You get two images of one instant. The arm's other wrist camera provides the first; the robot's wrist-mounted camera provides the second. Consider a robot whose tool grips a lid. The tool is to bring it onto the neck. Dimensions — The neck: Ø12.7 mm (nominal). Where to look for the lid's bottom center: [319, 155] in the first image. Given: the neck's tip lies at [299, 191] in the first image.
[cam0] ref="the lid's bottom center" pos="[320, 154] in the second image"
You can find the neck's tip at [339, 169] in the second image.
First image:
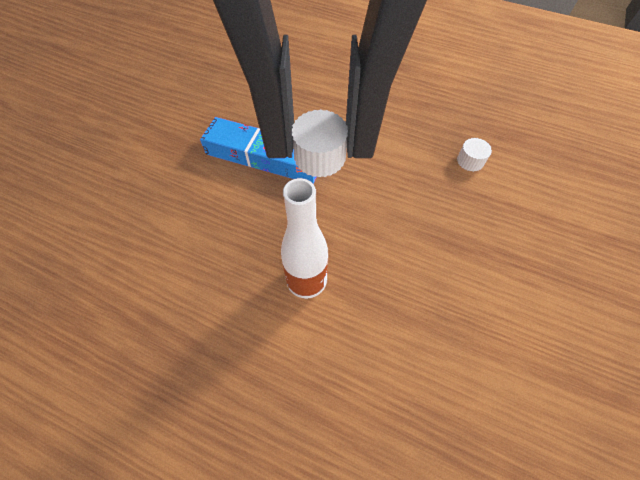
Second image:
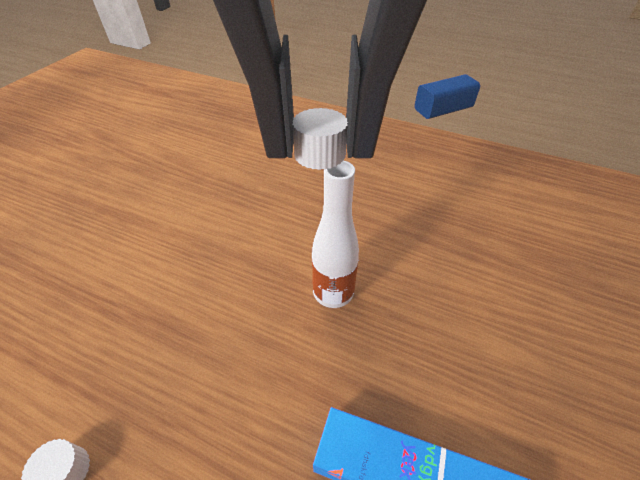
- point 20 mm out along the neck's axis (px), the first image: [296, 156]
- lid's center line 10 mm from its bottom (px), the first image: [319, 137]
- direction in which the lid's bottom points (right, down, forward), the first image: [0.00, 0.44, 0.90]
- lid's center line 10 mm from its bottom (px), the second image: [320, 130]
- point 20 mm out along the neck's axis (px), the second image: [341, 126]
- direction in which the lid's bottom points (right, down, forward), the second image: [0.00, 0.68, 0.73]
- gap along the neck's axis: 13 mm
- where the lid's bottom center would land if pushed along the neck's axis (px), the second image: [320, 180]
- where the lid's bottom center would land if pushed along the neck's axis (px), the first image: [319, 177]
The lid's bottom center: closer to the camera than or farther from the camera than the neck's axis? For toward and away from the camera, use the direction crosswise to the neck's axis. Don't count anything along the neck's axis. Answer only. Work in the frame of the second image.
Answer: closer
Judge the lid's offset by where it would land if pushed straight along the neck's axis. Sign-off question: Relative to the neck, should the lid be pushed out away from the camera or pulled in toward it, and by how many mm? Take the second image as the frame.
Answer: Out away from the camera, 7 mm
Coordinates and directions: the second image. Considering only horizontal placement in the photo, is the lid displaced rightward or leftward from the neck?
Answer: It's displaced leftward.
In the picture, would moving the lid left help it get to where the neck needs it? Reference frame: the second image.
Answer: No
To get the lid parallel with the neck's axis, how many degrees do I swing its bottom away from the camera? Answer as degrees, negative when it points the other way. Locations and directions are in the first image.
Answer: -2
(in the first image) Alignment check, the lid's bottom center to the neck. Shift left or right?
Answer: left
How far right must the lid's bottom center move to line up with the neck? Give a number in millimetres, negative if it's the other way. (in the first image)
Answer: -8
